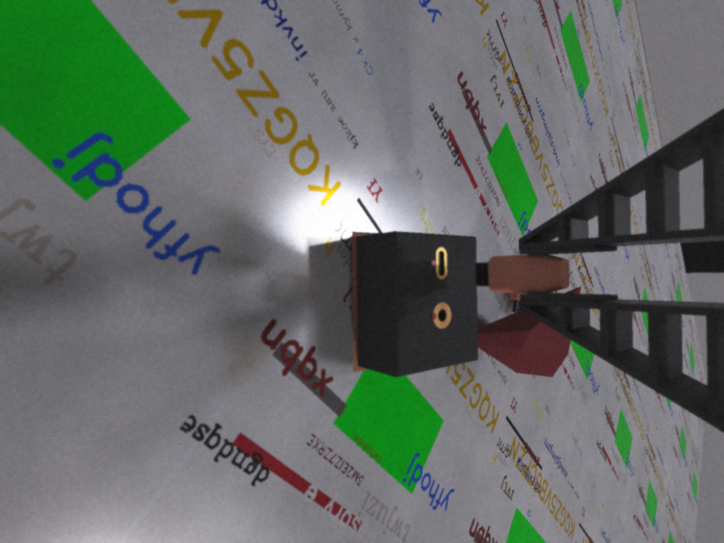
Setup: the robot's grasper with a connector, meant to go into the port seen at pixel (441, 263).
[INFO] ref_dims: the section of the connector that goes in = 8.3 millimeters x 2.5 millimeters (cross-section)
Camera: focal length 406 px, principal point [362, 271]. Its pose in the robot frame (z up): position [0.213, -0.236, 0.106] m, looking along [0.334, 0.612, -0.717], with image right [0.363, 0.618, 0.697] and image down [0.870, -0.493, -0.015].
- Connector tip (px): [477, 274]
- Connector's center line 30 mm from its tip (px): [563, 273]
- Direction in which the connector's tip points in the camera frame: [-0.59, 0.01, 0.80]
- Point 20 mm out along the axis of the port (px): [490, 261]
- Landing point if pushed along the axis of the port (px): [460, 274]
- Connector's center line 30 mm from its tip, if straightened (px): [563, 273]
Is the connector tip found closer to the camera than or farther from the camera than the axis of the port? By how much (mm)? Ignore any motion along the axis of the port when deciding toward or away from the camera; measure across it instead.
Farther, 9.8 mm
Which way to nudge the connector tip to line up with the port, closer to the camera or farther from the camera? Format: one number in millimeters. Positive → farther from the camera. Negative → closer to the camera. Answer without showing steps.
-9.8
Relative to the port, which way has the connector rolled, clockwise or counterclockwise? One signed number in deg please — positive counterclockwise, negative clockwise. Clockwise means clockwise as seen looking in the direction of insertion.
0
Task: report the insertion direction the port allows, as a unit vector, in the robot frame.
[0.07, 0.12, -0.99]
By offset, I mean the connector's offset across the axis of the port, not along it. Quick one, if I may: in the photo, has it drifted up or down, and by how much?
Down, 4.1 mm
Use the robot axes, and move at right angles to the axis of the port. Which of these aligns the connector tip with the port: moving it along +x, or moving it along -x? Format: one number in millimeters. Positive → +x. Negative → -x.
-8.3
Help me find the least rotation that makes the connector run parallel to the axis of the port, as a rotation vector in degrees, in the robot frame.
[0, 0, 0]
